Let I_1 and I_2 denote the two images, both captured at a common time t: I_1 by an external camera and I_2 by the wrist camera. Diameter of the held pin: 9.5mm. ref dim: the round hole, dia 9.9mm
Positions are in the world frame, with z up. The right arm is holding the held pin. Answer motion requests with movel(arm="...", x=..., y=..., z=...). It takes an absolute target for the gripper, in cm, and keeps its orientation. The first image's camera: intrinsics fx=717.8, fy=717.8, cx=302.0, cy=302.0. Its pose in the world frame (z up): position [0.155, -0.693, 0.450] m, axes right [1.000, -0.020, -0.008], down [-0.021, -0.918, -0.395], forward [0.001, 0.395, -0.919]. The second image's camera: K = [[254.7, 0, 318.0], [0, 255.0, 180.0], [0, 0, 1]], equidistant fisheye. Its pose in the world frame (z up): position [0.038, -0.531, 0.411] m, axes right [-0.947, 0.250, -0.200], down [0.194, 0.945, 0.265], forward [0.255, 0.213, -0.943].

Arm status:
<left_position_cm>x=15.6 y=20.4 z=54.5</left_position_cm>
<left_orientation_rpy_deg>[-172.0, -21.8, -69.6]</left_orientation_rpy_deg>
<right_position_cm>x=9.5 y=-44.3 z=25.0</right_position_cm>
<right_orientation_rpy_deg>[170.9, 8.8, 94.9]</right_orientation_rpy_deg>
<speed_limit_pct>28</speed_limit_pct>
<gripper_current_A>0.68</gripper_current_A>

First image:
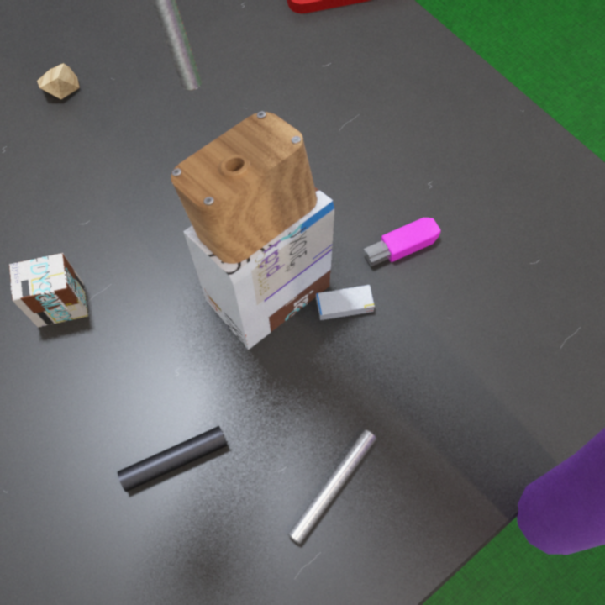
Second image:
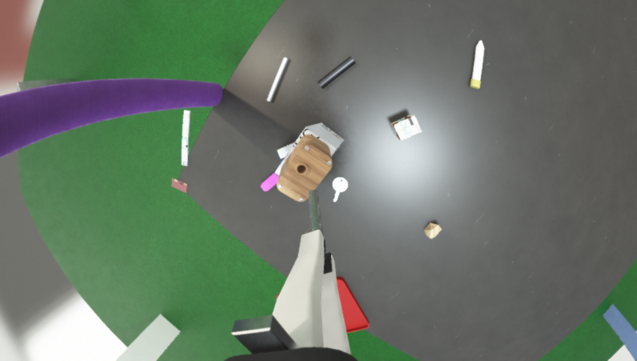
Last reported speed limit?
28%

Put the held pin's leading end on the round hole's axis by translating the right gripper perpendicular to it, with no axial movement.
movel(arm="right", x=10.4, y=-45.3, z=25.4)
